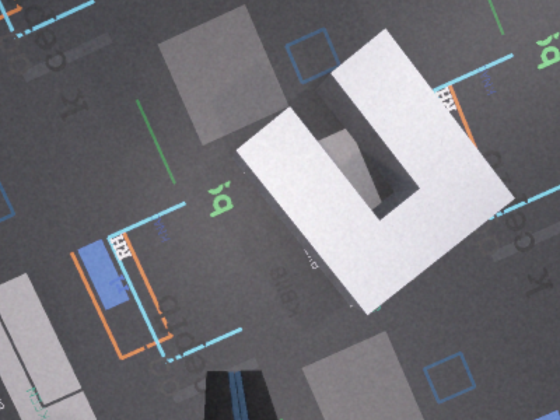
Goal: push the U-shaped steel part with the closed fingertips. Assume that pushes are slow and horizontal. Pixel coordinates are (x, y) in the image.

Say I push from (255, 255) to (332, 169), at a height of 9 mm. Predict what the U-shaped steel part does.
It slides, and turns clockwise by about 20° (seen from above).
